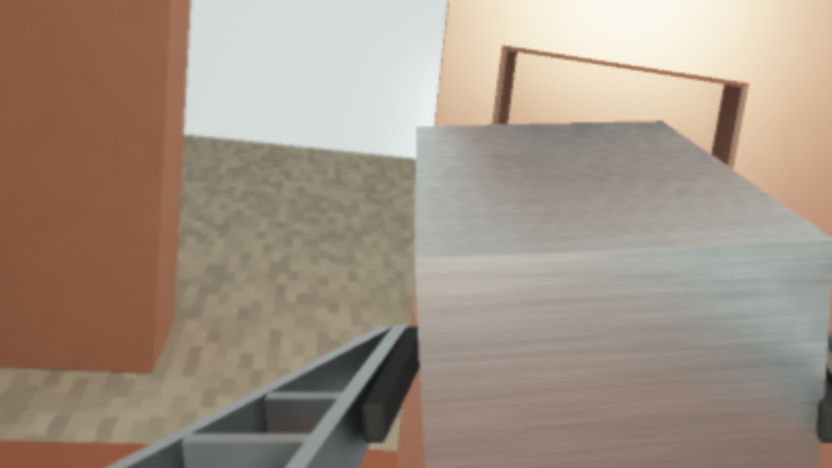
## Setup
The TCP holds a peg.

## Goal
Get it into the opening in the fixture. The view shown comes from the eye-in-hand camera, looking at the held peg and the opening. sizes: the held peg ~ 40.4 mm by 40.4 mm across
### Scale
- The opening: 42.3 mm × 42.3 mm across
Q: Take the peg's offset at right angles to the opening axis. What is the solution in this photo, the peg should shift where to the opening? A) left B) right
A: B
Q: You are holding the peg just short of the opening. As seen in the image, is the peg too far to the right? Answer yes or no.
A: No
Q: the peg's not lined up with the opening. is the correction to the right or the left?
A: to the right
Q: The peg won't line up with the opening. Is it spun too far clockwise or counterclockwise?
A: It's spun 8.7° too far counterclockwise.
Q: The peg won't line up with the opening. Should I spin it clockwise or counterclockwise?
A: Spin it 8.7° clockwise.
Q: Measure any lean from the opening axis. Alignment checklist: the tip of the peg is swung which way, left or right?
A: left
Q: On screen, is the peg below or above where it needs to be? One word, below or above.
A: below
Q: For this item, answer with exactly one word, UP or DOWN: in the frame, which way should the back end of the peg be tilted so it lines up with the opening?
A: UP
